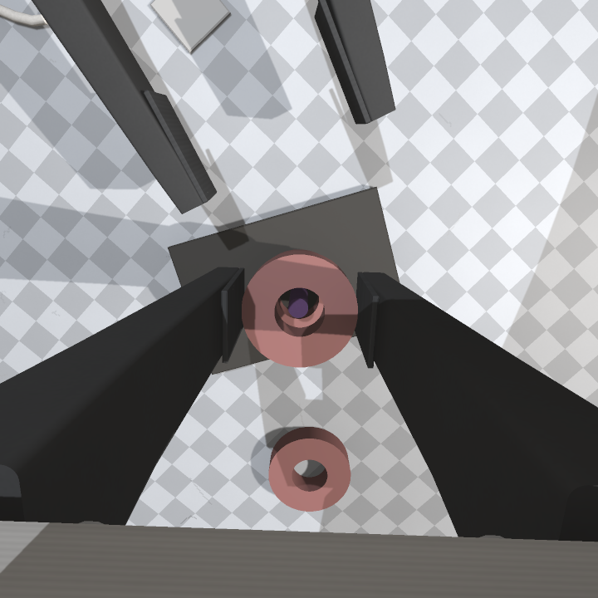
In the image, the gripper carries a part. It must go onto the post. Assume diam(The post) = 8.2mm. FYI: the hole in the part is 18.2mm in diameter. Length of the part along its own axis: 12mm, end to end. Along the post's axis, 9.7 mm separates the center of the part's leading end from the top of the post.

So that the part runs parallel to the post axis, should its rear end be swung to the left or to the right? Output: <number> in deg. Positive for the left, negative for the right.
0
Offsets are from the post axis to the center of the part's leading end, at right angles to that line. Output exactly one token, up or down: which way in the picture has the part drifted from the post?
up
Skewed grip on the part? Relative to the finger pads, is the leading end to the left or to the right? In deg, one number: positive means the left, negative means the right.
0
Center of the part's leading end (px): (299, 304)
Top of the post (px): (298, 308)
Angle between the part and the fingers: 1°
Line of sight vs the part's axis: 14°
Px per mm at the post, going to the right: 2.5
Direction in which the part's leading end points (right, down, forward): [0.01, -0.22, 0.98]
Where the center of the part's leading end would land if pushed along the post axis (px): (300, 299)
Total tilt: 0°
